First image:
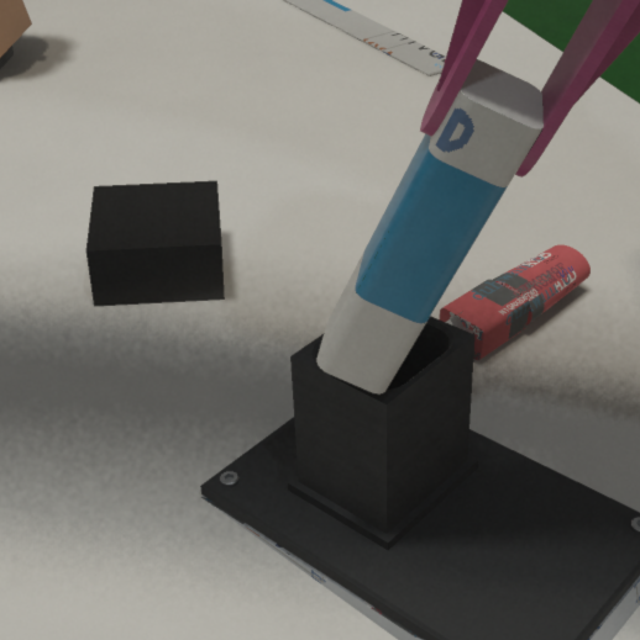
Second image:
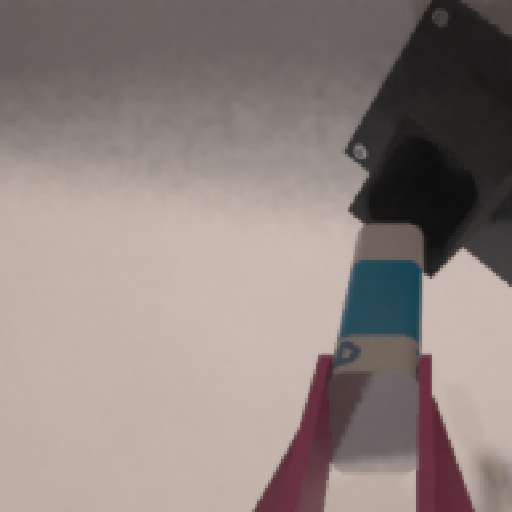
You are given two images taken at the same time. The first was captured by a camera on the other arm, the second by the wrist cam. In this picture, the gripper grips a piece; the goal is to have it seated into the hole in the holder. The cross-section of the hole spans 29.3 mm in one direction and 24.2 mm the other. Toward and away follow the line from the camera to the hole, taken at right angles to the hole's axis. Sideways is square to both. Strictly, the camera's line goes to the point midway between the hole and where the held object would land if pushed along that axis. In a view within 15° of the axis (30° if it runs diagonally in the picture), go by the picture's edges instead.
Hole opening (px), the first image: (383,345)
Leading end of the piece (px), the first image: (356,353)
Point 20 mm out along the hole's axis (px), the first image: (383,273)
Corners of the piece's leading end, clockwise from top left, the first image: (330,312), (394,341), (384,398), (314,367)
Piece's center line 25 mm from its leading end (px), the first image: (404,266)
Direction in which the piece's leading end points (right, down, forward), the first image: [-0.36, 0.73, 0.58]
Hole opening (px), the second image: (418,198)
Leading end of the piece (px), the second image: (390,263)
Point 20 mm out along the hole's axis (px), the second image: (382,228)
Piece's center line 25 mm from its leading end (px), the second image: (385,312)
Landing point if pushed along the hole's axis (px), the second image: (404,250)
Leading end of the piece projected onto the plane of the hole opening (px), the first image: (356,383)

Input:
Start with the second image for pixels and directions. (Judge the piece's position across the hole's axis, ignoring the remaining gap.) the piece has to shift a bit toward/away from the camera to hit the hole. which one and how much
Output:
toward, 13.7 mm

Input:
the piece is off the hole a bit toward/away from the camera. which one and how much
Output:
away, 13.7 mm

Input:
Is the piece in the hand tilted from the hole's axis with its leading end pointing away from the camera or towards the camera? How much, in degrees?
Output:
19 deg away

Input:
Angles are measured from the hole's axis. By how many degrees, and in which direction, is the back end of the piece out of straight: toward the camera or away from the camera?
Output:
19°, toward the camera

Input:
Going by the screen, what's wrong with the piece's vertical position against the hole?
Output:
It's low

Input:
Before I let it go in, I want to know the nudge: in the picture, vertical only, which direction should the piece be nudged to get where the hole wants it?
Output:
Up

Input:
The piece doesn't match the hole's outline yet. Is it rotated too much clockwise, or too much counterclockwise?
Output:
It's rotated too much counterclockwise.

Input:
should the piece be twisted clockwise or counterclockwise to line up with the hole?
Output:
clockwise

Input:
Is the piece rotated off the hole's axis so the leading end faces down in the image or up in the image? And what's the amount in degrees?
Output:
16 deg up

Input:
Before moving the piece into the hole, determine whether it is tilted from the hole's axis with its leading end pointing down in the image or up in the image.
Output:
Up
